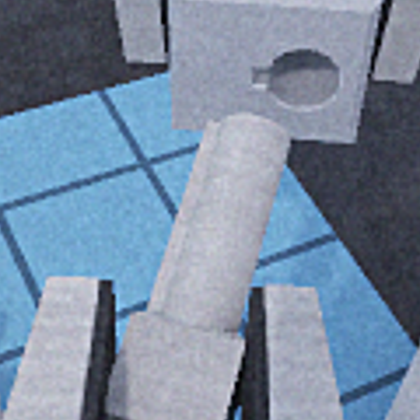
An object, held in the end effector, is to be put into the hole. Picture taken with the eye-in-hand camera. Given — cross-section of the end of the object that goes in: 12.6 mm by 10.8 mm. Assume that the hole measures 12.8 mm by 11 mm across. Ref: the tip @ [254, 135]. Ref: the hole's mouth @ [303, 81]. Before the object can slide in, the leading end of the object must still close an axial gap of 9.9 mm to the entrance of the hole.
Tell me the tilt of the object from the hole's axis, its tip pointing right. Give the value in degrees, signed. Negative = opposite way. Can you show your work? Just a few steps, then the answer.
Tip at [254, 135]
30 mm back along its center line: [199, 319]
If it were straight, that would be at [239, 297]
The difference has a component of 40.2 px left
At about 7.58 px/mm, that's 40.2 / 7.58 = 5.3 mm
Its back end leans asin(5.3 / 30) = 10° that way, so its tip points right
Answer: 10

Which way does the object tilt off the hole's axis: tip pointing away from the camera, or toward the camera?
toward

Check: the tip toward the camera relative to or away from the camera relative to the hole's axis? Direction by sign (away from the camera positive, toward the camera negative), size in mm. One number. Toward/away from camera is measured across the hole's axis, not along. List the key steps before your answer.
Tip at [254, 135], hole at [303, 81]
Gap along the axis ≈ 9.9 mm
Pushed straight in, it lands at [259, 91]
Its miss has a component of 12.6 px away from the camera
Scale that way ≈ 5.12 px/mm
Offset = 12.6 / 5.12 = 2.5 mm
Answer: 2.5

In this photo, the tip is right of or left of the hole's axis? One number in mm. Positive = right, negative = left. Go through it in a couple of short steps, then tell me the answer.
Tip at [254, 135], hole at [303, 81]
Gap along the axis ≈ 9.9 mm
Pushed straight in, it lands at [259, 91]
Its miss has a component of 43.1 px left
Scale that way ≈ 6.53 px/mm
Offset = 43.1 / 6.53 = 6.6 mm
Answer: -6.6
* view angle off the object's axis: 59°
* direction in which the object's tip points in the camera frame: [0.27, -0.89, 0.36]
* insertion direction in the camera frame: [0.10, -0.78, 0.61]
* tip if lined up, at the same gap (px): [300, 125]
